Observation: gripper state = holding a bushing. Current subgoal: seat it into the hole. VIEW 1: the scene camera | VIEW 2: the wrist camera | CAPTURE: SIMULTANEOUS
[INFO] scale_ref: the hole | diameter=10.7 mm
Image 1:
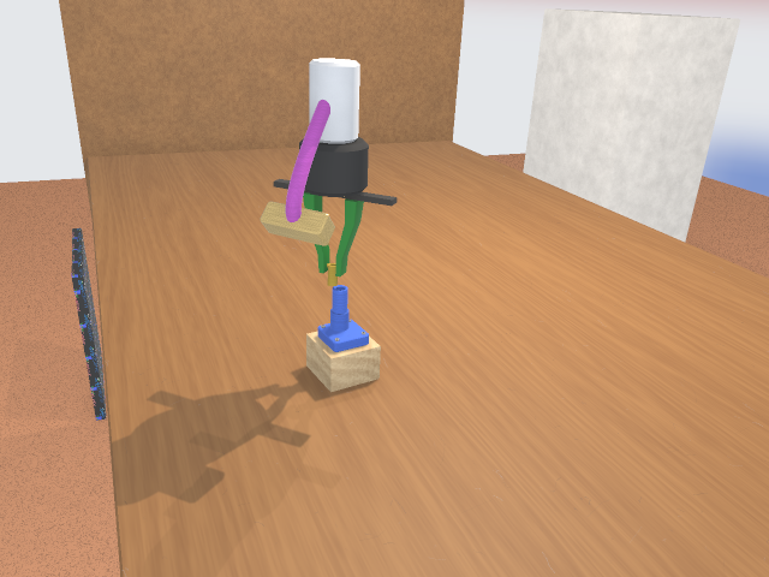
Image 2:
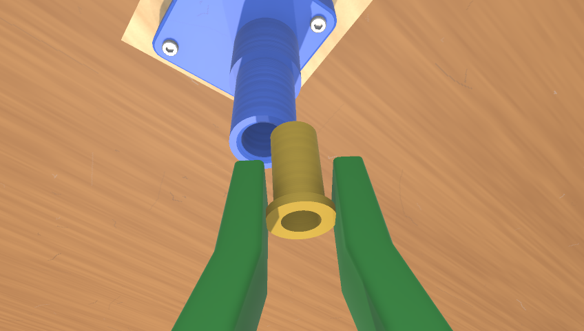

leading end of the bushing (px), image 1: (332, 285)
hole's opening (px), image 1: (340, 288)
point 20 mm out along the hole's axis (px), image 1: (340, 270)
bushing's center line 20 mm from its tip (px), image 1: (333, 266)
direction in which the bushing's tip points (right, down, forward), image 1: [-0.08, 0.96, 0.26]
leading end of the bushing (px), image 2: (293, 137)
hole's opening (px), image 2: (263, 143)
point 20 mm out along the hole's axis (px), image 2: (261, 205)
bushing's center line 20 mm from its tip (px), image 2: (300, 213)
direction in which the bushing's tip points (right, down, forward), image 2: [-0.06, -0.78, 0.62]
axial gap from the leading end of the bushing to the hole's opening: 4 mm
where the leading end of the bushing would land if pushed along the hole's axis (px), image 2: (293, 127)
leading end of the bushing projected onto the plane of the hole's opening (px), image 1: (332, 288)

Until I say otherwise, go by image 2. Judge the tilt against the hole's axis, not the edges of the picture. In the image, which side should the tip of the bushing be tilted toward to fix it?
Right

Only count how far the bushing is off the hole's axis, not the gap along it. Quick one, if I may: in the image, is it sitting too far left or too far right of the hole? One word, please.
right

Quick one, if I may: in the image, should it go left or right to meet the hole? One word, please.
left

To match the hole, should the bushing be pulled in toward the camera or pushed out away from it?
Pushed out

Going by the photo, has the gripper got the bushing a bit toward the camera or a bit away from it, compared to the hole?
A bit toward the camera, 5 mm.

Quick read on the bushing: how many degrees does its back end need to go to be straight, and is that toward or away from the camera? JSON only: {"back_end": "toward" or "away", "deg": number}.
{"back_end": "toward", "deg": 9}

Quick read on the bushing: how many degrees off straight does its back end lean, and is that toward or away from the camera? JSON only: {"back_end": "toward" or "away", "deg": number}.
{"back_end": "away", "deg": 9}

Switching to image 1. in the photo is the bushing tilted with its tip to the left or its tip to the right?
left
